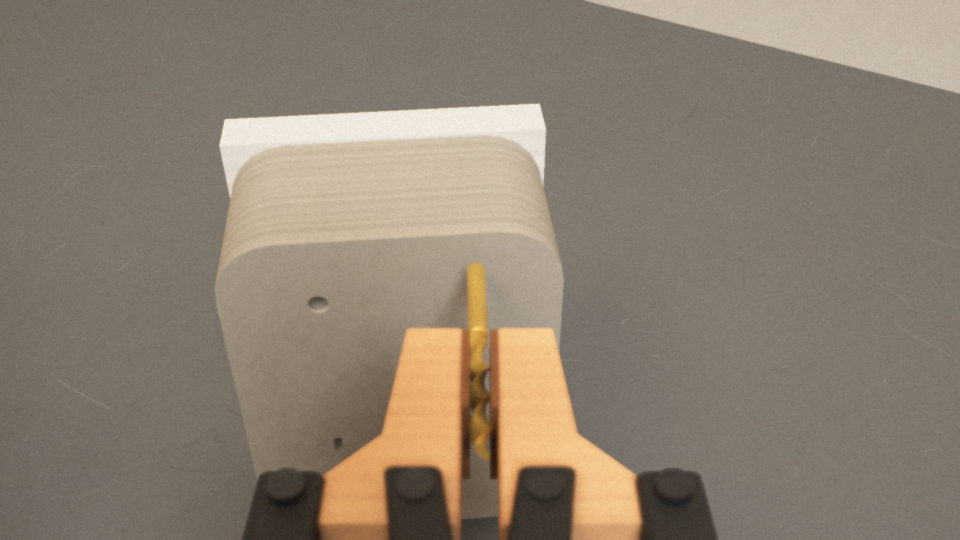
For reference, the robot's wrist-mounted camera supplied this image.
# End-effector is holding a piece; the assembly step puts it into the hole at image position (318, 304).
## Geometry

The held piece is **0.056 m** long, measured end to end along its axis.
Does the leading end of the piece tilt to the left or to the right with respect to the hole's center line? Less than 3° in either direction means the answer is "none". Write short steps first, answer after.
Leading end at (475, 270)
50 mm back along its center line: (481, 424)
If it were straight, that would be at (505, 497)
The difference has a component of 27.0 px to the left
At about 7.29 px/mm, that's 27.0 / 7.29 = 3.7 mm
Its rear end leans asin(3.7 / 50) = 4° that way, so its leading end points to the right
Final answer: Right
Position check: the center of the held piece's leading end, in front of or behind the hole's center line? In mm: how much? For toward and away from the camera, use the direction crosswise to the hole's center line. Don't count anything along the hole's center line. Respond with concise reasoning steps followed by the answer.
Leading end at (475, 270), hole at (318, 304)
Gap along the axis ≈ 3.8 mm
Pushed straight in, it lands at (474, 256)
Its miss has a component of 42.5 px toward the viewer
Scale that way ≈ 4.16 px/mm
Offset = 42.5 / 4.16 = 10.2 mm
Final answer: In front, 10.2 mm
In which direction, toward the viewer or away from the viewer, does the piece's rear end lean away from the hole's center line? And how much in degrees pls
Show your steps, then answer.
If it were straight, the piece would be seen about 40° from end-on
It's seen about 24° from end-on
Its rear end leans 40 - 24 = 16° toward the viewer, so its leading end points away from the viewer
Final answer: Toward, 16°
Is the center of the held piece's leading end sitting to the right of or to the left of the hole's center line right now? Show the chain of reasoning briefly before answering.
Leading end at (475, 270), hole at (318, 304)
Gap along the axis ≈ 3.8 mm
Pushed straight in, it lands at (474, 256)
Its miss has a component of 157.6 px to the right
Scale that way ≈ 5.48 px/mm
Offset = 157.6 / 5.48 = 28.8 mm
Final answer: Right
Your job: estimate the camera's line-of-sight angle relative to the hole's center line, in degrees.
42°
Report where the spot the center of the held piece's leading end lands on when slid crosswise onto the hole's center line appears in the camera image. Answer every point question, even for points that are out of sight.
(317, 318)
